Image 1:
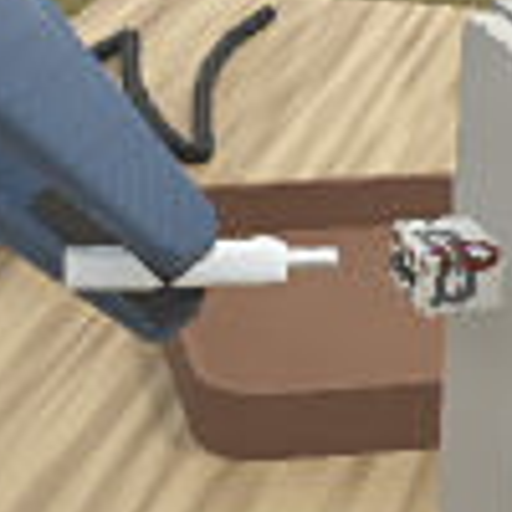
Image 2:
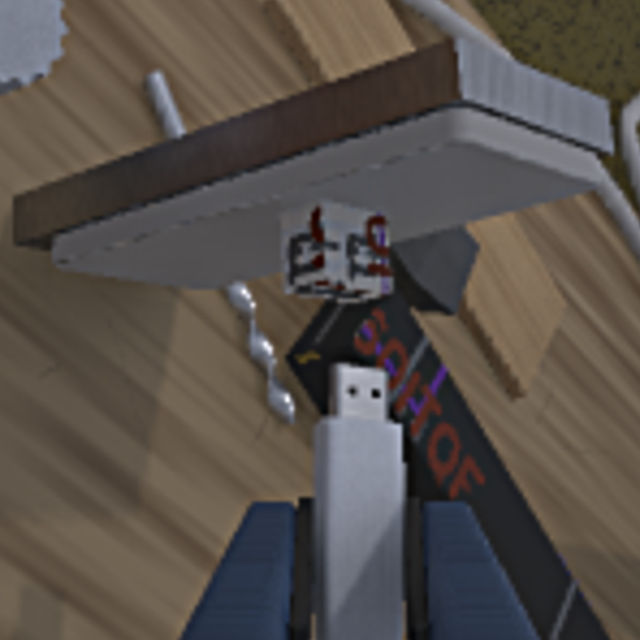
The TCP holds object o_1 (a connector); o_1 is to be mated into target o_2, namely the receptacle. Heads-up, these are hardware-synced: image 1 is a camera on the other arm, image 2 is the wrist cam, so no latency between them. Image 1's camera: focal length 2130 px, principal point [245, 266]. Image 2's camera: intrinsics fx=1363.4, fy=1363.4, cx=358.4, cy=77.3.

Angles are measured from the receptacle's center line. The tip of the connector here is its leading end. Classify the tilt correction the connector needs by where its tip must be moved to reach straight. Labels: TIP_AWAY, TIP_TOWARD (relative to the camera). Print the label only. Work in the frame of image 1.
TIP_AWAY
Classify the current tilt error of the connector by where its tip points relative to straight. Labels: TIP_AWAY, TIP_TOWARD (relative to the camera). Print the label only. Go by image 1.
TIP_TOWARD
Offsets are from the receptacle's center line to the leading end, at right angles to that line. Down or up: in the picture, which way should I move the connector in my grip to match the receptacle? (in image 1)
down
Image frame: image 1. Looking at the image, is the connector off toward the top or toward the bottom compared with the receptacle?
It's off toward the top of the image.
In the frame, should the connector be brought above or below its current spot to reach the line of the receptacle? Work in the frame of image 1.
Below
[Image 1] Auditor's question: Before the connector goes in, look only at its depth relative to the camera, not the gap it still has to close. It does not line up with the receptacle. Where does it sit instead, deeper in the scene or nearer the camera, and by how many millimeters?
Nearer the camera, 1.1 mm
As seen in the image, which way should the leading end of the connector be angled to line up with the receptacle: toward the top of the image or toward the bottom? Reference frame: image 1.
top
